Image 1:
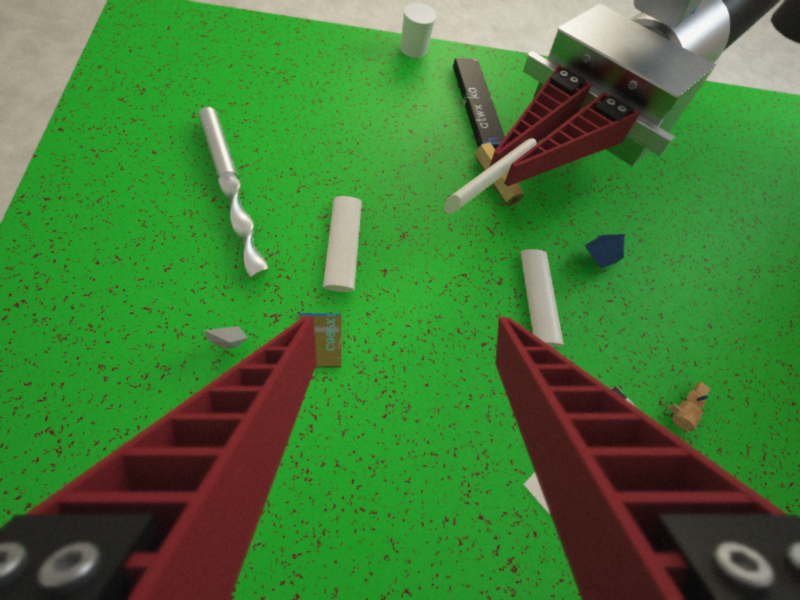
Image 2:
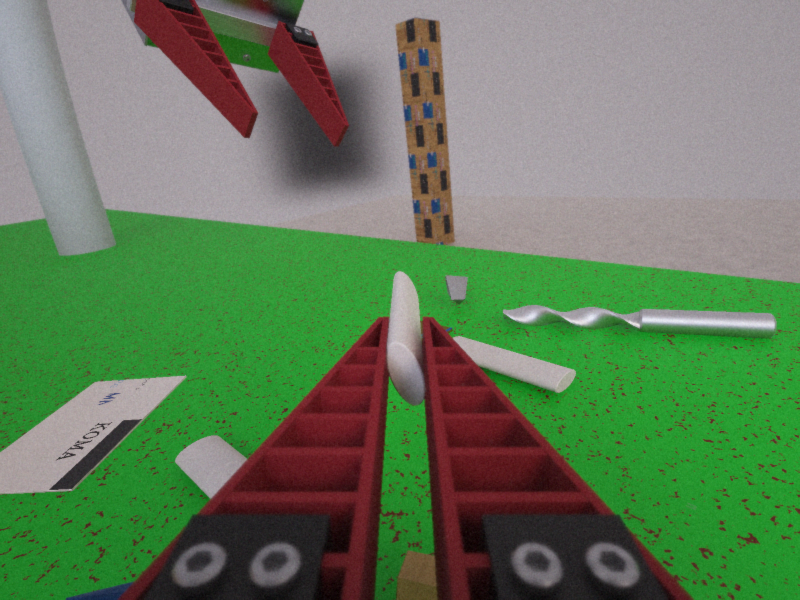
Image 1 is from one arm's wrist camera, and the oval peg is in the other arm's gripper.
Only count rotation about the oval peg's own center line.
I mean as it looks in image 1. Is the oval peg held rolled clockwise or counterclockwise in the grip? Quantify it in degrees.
Clockwise, 19.2 degrees
